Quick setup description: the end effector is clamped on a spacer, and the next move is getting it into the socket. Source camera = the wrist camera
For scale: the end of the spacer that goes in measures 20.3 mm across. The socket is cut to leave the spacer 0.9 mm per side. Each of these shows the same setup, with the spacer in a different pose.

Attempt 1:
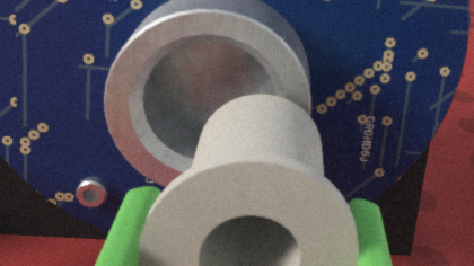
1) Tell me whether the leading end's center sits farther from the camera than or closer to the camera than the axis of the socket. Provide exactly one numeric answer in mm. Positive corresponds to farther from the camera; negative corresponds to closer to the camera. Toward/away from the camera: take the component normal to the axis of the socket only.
6

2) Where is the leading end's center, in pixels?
x=260, y=149

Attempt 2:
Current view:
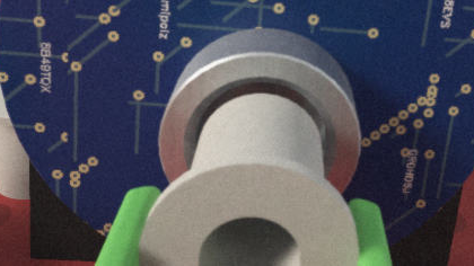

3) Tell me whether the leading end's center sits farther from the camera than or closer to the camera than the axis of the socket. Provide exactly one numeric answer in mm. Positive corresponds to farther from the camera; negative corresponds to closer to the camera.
0

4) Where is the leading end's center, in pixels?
x=260, y=149
